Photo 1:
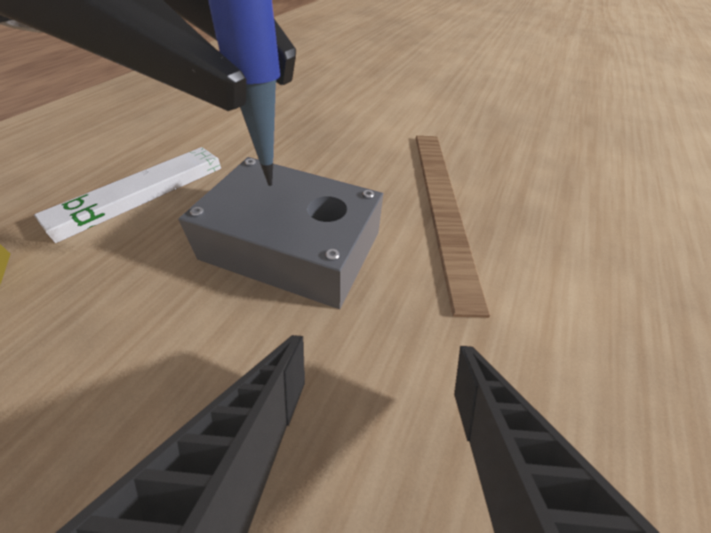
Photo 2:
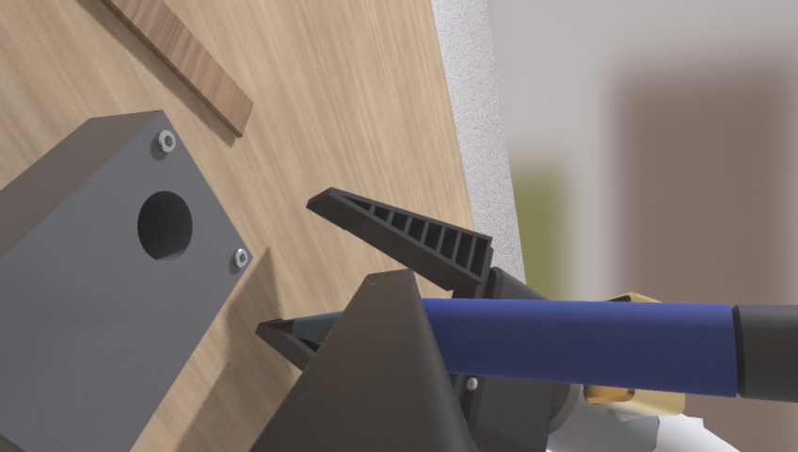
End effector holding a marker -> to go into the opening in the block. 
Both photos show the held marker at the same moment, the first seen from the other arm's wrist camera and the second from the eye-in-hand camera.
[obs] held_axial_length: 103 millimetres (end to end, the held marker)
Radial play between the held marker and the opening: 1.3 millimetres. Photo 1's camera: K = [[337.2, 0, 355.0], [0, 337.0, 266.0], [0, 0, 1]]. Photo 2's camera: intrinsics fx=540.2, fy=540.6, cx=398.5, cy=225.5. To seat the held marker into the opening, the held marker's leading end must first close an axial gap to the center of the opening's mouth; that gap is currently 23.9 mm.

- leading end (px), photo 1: [270, 184]

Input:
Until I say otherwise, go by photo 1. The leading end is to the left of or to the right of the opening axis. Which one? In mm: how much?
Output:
left, 20.3 mm

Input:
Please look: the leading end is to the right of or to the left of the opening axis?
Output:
left
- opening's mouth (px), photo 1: [327, 208]

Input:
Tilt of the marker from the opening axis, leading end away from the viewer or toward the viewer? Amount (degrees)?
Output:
toward, 5°
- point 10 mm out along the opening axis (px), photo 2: [199, 226]
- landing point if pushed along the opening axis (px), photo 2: [190, 319]
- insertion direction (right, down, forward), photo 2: [-0.93, 0.01, 0.38]
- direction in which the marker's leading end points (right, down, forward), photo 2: [-0.89, 0.04, 0.46]
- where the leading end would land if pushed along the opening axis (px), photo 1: [279, 235]

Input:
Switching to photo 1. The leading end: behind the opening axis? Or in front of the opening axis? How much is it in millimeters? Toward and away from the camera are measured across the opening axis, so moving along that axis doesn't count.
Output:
in front, 14.2 mm

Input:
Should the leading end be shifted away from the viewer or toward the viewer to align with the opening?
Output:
away
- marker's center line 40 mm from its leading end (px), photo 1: [247, 45]
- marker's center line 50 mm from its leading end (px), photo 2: [472, 336]
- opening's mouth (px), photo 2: [166, 226]
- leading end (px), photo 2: [269, 325]

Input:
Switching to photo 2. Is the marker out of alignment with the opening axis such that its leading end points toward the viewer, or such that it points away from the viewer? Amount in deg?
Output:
away, 5°

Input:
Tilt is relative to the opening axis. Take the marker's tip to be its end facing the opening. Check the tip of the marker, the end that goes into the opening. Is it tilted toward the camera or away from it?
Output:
Away from it
